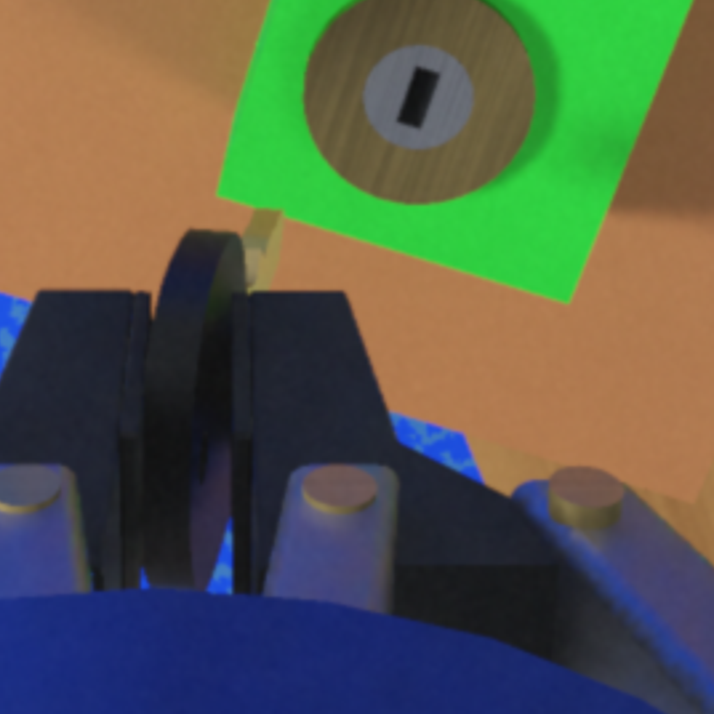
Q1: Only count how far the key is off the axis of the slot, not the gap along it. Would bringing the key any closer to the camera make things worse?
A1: No

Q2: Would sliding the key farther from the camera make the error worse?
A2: Yes

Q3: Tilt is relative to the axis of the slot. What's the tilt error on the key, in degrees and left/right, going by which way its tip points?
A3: 5° right

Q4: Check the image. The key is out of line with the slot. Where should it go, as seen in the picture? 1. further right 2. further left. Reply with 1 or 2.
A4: 1

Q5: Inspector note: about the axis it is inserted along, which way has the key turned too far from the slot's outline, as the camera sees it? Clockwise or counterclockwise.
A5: counterclockwise

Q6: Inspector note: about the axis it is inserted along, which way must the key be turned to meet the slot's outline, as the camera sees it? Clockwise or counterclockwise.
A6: clockwise
